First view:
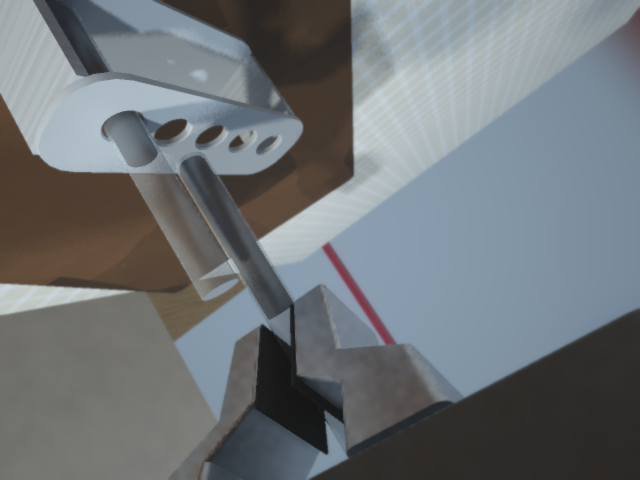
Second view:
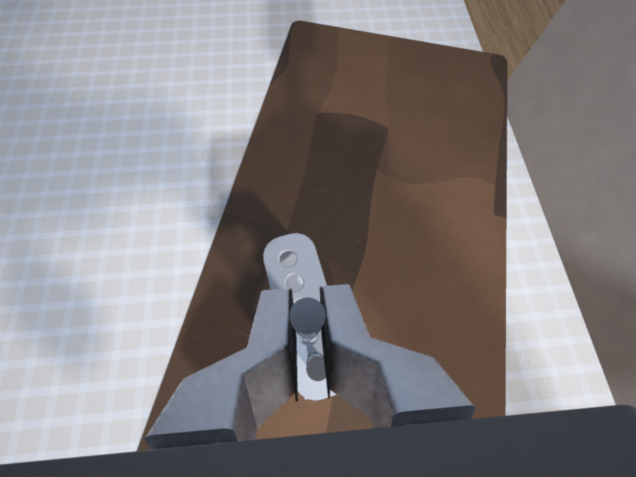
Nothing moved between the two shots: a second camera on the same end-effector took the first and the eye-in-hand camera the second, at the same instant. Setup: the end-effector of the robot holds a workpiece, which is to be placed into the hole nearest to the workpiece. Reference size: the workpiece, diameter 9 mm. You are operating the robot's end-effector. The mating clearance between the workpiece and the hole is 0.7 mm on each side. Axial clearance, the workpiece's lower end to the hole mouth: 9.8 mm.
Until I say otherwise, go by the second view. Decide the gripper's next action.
It's lined up and straight, so guide it straight in.

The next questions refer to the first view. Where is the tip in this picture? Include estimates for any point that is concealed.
(189, 161)

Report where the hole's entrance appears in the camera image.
(173, 133)

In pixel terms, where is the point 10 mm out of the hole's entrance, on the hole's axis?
(190, 161)

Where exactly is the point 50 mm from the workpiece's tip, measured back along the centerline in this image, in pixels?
(285, 317)

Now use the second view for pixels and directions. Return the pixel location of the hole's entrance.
(308, 334)

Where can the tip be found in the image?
(308, 333)

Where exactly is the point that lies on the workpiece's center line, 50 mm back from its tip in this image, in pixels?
(308, 326)

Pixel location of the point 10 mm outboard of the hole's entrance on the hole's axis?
(308, 333)

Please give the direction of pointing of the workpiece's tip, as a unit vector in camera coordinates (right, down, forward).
[-0.02, 0.35, 0.94]

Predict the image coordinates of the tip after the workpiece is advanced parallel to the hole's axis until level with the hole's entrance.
(309, 334)

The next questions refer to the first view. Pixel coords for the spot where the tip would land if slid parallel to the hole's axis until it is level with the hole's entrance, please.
(172, 133)
